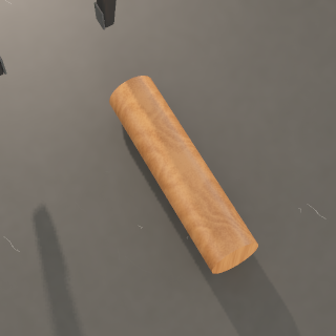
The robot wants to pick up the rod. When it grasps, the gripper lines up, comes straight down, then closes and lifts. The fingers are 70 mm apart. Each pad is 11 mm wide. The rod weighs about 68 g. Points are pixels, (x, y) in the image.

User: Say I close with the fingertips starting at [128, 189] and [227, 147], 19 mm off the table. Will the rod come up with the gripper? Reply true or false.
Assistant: true
